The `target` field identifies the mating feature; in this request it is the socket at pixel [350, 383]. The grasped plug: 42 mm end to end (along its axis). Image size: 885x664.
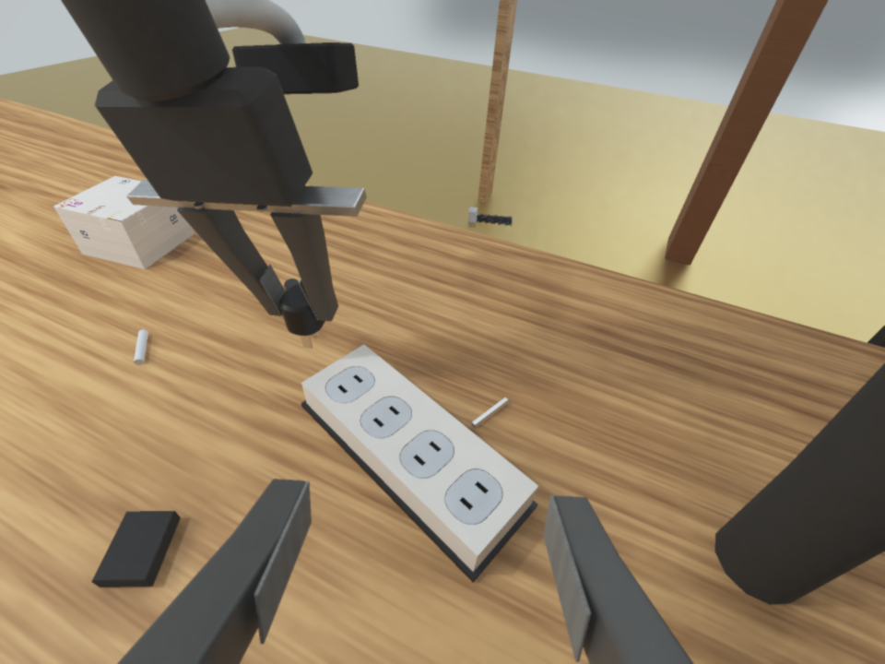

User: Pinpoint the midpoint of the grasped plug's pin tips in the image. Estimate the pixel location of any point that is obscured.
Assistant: [312, 340]
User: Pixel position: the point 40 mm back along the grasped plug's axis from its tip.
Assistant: [300, 297]
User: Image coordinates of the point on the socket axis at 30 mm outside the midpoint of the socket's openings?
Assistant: [345, 352]
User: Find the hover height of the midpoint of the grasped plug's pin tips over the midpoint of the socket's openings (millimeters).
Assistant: 8.1 mm
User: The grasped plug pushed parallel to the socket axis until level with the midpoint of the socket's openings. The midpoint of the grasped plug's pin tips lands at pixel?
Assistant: [313, 349]
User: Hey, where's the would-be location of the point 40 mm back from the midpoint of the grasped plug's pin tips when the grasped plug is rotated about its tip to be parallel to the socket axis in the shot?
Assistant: [302, 295]
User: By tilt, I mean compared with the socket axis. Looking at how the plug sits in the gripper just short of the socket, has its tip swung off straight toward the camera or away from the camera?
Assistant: Its tip has swung 2° away from the camera.
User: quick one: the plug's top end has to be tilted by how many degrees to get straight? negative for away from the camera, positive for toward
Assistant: -2°
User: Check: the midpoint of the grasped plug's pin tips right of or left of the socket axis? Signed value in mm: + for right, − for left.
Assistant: -19.5
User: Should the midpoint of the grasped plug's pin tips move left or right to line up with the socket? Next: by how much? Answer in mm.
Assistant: Right, 19.5 mm
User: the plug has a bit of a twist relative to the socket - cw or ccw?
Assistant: ccw
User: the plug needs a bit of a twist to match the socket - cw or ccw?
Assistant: cw
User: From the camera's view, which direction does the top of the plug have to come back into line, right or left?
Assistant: Right
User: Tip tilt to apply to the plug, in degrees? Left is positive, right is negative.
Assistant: +2°
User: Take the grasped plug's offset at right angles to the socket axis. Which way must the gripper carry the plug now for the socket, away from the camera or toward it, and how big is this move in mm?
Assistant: Toward the camera, 38.3 mm.
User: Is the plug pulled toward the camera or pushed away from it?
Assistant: pushed
